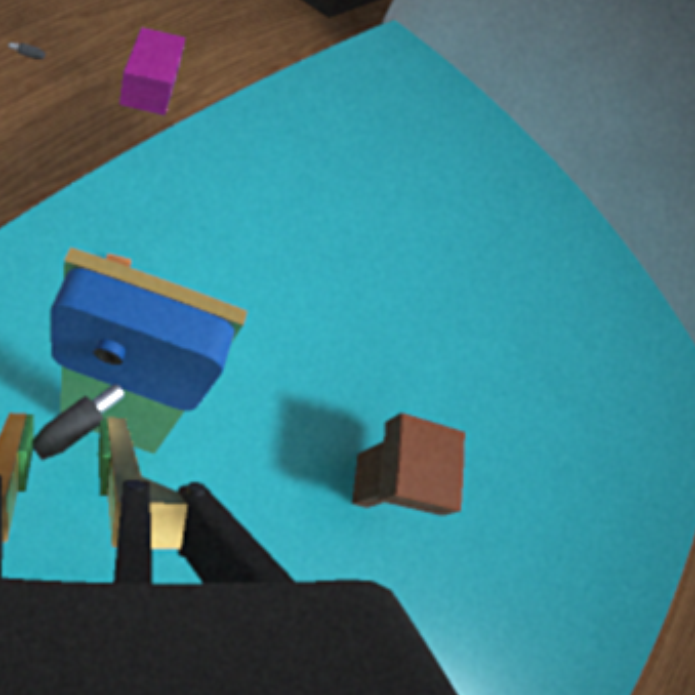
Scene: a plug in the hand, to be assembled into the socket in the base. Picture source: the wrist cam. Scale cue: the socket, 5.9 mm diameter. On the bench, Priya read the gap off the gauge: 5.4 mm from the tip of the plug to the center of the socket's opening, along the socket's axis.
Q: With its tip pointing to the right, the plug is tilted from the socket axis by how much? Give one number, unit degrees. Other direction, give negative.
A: 31.6
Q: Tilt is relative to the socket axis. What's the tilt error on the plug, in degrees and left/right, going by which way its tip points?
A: 31.6° right
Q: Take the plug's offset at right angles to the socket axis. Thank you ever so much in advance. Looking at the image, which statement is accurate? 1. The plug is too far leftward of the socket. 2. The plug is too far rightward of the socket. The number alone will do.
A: 2
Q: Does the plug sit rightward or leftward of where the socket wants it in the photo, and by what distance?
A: Rightward, 7.6 mm
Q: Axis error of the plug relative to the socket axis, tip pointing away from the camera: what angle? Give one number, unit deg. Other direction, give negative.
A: -4.3
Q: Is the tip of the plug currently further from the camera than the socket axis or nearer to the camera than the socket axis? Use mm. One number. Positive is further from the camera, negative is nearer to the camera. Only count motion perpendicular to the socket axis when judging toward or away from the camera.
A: 8.8
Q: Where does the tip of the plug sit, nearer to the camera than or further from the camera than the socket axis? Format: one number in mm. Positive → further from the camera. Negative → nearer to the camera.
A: 8.8
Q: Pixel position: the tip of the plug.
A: (120, 389)
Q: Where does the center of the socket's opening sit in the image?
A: (107, 356)
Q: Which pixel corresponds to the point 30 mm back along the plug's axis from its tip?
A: (47, 443)
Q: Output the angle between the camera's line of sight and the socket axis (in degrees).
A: 66.9 degrees
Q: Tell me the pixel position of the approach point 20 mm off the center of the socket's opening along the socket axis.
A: (85, 412)
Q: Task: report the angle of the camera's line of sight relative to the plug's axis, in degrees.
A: 75.6 degrees
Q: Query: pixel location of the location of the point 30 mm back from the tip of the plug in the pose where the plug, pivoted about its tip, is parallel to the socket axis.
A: (88, 473)
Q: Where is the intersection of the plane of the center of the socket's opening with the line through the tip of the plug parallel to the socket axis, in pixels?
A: (125, 375)
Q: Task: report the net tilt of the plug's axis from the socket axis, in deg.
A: 31.8 degrees
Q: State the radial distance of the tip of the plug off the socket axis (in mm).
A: 11.7 mm
